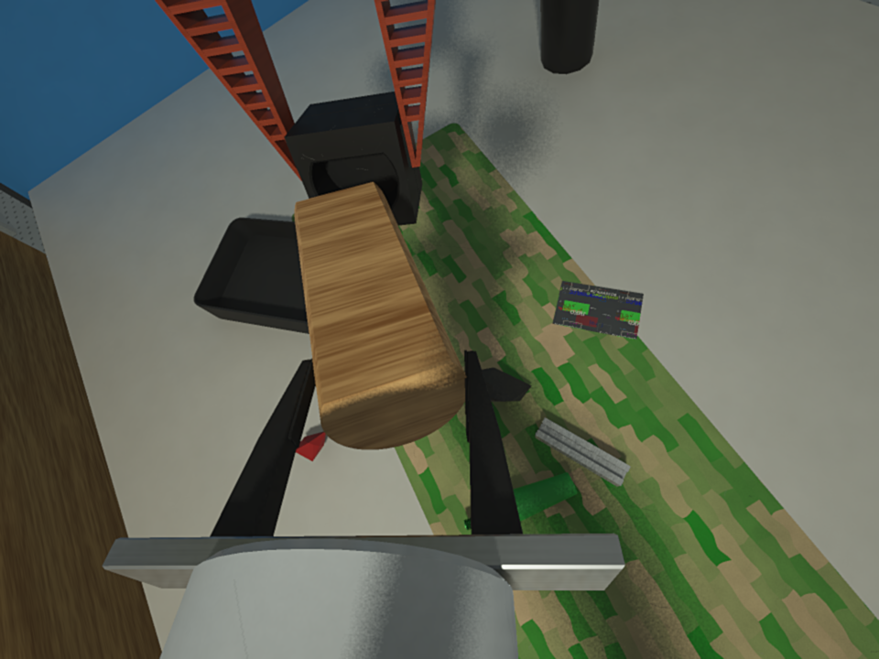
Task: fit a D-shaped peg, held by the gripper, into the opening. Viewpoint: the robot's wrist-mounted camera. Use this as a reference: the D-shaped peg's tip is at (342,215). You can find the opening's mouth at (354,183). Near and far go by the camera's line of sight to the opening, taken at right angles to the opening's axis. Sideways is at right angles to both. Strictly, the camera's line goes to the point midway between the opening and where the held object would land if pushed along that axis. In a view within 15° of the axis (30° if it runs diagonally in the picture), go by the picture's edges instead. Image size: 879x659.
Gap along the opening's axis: 24.3 mm
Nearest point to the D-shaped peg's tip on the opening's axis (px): (344,209)
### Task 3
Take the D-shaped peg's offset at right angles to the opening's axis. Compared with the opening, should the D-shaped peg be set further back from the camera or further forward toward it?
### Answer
Further forward
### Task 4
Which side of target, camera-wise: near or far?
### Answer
Far.
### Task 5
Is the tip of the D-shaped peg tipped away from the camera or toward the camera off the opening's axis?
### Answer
Away
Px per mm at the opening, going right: 2.2
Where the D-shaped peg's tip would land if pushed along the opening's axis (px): (353,190)
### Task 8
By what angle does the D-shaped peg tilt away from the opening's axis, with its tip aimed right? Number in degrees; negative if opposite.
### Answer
-17
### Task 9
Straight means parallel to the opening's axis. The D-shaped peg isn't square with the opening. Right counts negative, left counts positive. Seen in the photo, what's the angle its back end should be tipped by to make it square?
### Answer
17°
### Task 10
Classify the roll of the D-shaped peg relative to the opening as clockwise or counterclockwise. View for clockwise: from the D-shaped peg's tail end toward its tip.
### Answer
Clockwise
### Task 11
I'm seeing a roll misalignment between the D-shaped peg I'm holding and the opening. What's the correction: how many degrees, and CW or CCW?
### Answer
2° CCW
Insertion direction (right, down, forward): [0.04, -0.71, 0.70]
